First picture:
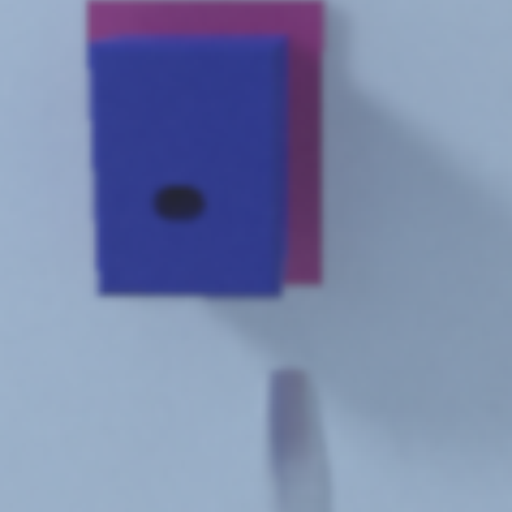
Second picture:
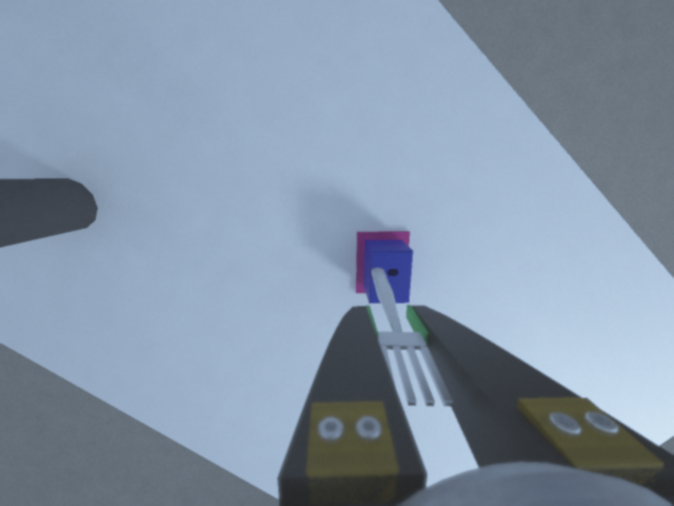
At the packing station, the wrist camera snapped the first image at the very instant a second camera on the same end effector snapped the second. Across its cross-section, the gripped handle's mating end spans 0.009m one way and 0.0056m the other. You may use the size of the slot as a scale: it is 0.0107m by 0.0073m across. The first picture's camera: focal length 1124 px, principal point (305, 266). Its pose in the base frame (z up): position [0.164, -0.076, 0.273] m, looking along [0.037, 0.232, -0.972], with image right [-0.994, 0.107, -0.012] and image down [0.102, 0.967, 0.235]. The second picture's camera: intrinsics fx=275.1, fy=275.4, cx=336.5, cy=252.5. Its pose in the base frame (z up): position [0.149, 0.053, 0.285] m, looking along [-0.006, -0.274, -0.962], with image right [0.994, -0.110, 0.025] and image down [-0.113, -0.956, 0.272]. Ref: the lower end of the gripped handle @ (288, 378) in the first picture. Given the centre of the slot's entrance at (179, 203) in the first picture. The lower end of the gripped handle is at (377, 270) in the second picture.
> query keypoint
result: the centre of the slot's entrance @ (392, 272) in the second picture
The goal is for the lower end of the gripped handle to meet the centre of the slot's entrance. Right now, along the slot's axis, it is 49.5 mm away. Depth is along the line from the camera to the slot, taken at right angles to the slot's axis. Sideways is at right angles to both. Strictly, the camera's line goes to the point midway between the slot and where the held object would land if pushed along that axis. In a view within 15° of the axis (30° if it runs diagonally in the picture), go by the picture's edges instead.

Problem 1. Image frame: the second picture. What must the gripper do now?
Swing the gripped handle's tail end 2.8° to the right, pivoting on its leading end. Shift the gripped handle 9.9 mm to the right and 29.1 mm further from the camera. Then guide it straight in.
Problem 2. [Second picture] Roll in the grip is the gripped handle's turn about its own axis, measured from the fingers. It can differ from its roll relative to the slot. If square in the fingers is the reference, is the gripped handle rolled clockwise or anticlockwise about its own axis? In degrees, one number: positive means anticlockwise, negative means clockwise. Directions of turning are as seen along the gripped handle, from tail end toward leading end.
0.0
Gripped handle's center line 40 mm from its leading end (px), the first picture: (297, 480)
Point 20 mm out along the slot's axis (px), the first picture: (166, 222)
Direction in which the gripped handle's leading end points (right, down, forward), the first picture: [-0.04, -0.23, 0.97]
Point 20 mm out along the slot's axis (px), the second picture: (398, 280)
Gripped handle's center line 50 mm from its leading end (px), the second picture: (387, 300)
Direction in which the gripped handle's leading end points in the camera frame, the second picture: [0.03, -0.27, 0.96]
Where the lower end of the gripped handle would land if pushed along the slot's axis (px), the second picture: (368, 251)
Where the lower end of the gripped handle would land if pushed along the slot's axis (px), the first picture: (294, 298)
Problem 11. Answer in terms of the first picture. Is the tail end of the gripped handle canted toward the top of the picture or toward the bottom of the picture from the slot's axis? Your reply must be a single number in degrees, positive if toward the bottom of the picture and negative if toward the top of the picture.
-0.1
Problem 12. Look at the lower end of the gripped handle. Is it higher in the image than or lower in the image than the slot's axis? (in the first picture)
Lower
